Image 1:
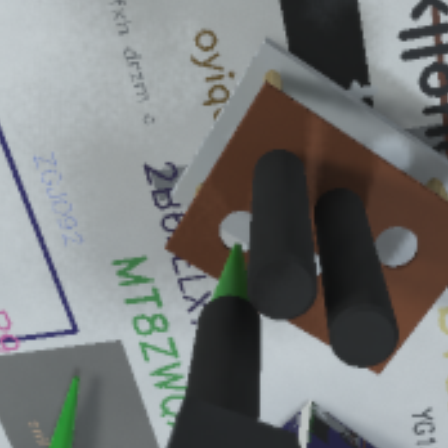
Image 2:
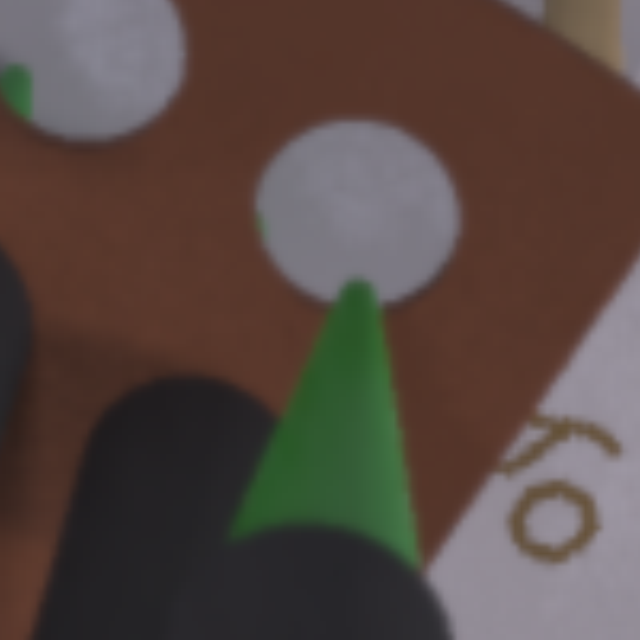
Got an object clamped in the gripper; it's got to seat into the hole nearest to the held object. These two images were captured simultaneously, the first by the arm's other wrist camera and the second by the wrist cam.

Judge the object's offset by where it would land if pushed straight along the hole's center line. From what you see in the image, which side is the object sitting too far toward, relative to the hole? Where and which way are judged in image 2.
The right

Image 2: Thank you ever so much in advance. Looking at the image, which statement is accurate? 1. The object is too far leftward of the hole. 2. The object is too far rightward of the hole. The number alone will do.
2
